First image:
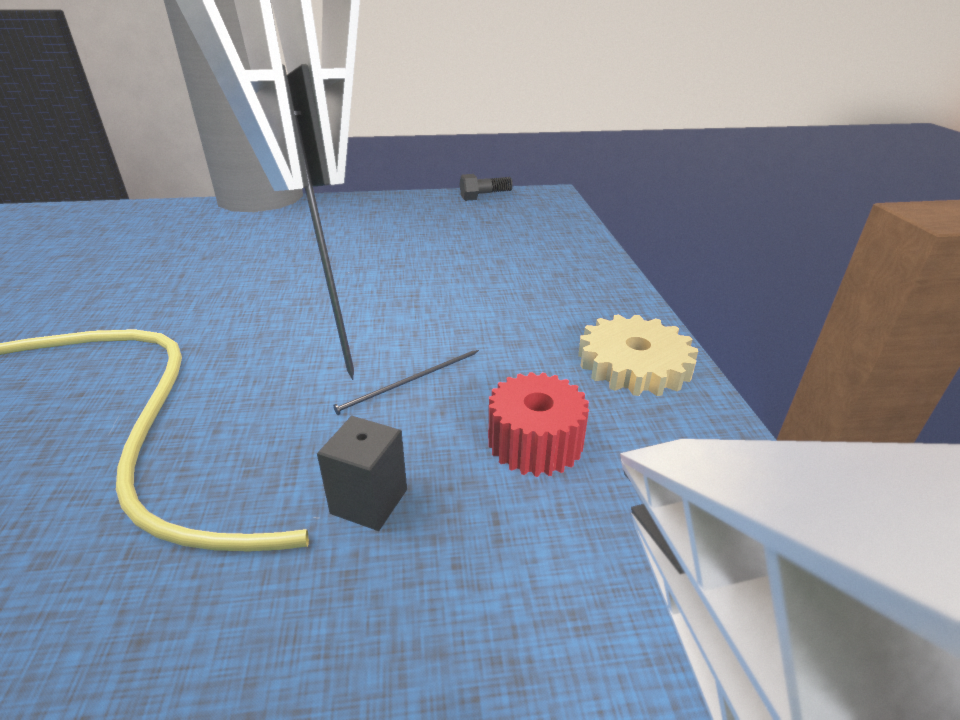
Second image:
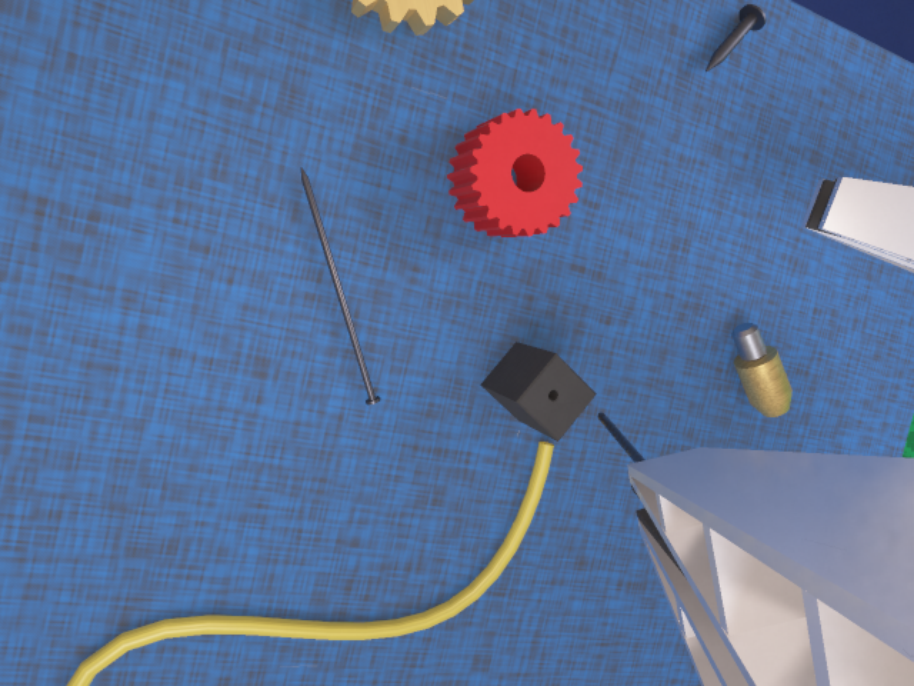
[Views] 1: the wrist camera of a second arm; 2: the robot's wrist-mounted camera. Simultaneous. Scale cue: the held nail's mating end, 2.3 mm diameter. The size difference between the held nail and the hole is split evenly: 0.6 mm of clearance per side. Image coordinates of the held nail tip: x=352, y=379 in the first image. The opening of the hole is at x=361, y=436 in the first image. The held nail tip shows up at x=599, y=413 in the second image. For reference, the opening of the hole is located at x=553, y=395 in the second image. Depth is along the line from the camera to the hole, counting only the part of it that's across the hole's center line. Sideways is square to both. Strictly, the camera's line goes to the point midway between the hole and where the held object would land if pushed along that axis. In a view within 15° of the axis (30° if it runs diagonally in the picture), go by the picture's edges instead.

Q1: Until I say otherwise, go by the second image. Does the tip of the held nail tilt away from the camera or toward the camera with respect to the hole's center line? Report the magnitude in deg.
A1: 17° away
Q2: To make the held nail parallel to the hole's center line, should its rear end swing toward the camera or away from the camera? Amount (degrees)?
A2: 17° away
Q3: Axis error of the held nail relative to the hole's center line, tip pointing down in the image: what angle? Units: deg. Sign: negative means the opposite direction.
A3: -9
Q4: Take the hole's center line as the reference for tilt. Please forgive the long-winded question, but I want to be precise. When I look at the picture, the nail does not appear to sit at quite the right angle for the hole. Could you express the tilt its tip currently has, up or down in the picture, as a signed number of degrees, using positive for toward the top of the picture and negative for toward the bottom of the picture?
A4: +9°
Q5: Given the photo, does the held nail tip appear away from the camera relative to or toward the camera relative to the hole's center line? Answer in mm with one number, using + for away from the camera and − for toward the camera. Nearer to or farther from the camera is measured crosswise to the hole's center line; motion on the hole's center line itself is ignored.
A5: 1.2
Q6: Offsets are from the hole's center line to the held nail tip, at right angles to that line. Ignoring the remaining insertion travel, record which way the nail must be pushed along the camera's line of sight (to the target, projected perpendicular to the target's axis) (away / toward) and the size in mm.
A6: Toward, 1.2 mm
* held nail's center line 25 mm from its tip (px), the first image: x=335, y=303
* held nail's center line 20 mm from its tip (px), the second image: x=616, y=433
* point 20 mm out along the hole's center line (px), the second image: x=586, y=408
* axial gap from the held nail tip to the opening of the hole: 25.1 mm
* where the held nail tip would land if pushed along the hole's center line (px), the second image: x=557, y=396
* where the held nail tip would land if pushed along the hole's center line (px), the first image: x=361, y=438
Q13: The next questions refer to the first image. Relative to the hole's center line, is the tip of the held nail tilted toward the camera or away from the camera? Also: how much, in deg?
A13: 19° toward
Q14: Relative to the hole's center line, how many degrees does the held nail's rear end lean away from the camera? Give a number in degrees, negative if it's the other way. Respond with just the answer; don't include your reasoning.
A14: 19
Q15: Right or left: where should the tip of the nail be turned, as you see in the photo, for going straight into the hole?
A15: left
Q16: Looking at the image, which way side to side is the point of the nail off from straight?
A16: Right
